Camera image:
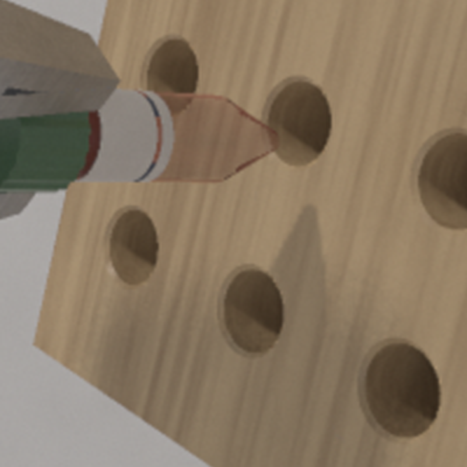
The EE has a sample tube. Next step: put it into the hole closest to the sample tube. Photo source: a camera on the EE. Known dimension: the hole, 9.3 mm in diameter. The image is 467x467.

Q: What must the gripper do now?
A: Move the sample tube 2.1 mm toward the top of the picture and 4.0 mm away from the viewer. Then slide it straight in.
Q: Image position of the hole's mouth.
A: (295, 123)
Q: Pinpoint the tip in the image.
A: (271, 141)
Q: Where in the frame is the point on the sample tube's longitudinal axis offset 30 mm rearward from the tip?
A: (34, 132)
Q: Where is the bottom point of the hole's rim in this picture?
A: (291, 166)
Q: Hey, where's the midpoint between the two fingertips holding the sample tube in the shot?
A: (54, 126)
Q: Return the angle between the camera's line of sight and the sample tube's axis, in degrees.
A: 45°
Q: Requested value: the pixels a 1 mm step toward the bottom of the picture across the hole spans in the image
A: 9.2
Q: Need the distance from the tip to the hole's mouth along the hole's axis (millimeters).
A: 7.5 mm
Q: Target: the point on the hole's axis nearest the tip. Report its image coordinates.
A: (245, 119)
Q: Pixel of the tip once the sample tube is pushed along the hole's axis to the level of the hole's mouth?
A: (321, 144)
